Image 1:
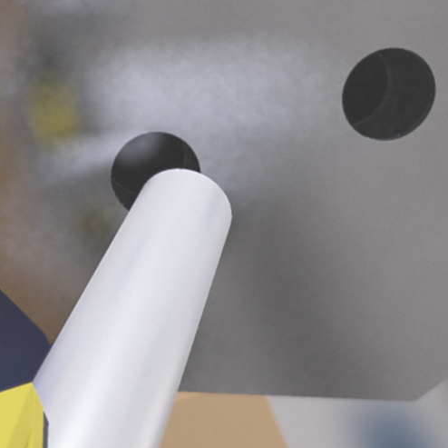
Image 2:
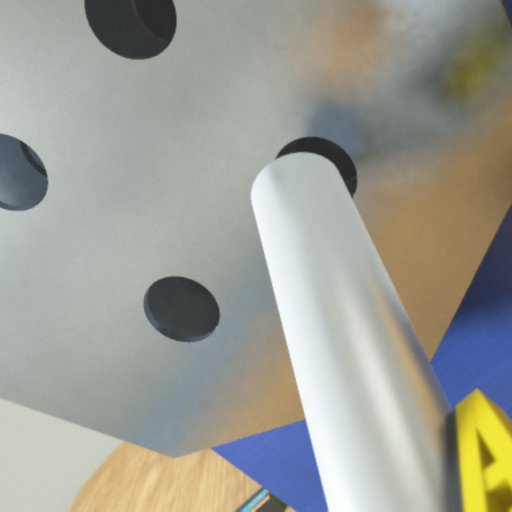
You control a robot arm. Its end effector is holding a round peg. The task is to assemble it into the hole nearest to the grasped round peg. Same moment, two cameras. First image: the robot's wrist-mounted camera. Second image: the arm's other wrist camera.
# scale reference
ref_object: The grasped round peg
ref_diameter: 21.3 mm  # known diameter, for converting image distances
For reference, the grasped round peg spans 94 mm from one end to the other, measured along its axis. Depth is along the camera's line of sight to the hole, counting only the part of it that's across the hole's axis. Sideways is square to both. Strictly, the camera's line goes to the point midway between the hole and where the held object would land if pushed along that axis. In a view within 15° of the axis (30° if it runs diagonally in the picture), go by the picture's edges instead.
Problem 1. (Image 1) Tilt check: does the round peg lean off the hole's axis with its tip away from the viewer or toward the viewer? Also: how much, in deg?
4 deg toward
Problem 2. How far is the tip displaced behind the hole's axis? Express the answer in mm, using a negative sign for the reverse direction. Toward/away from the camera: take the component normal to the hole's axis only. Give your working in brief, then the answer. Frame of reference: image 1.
Image 1: tip at (184, 210), hole at (155, 176)
Image 2: tip at (297, 191), hole at (314, 177)
Let g be the gap along the axis, d the offset away from image 1's camera, and s the offset to the right in image 1
s ≈ 2.1 mm
In image 1 it looks 9.8 mm out along the axis: 0.26 g + 0.96 d - 0.02 s = 9.8
In image 2 it looks 4.8 mm out along the axis: 0.42 g - 0.9 d - 0.08 s = 4.8
Solving: g = 21.4 mm, d = 4.5 mm
So: 4.5
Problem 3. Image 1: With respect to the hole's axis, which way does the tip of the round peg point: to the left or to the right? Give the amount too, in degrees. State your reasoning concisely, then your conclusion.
Tip at (184, 210)
50 mm back along its center line: (114, 368)
If it were straight, that would be at (237, 306)
The difference has a component of 141.1 px to the left
At about 6.31 px/mm, that's 141.1 / 6.31 = 22.4 mm
Its back end leans asin(22.4 / 50) = 27° that way, so its tip points to the right
So: 27 deg right
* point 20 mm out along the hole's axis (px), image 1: (166, 196)
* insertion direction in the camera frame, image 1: [0.01, -0.24, 0.97]
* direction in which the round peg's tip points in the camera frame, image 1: [0.37, -0.48, 0.80]
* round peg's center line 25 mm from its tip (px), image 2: (322, 259)
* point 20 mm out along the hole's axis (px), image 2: (296, 208)
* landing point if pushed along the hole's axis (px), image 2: (316, 160)
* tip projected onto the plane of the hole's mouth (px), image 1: (170, 187)
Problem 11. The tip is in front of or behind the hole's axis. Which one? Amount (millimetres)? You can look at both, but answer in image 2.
4.6 mm in front
